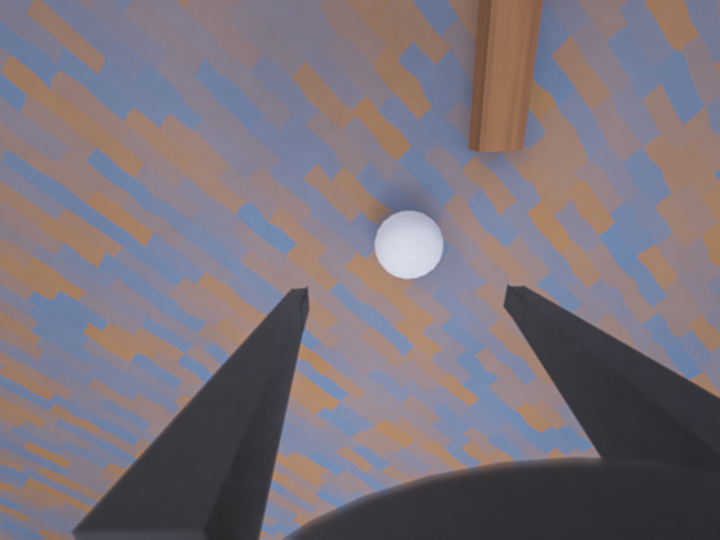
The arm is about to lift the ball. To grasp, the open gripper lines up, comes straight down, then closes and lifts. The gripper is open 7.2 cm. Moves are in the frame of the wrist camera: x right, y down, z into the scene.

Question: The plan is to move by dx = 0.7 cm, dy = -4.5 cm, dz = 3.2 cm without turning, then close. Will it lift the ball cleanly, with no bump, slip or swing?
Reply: No

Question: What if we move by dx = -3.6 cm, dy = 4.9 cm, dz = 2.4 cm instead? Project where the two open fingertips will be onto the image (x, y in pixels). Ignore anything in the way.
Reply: [236, 405] and [400, 403]

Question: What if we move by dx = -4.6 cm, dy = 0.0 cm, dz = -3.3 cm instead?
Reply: [119, 308] and [386, 304]
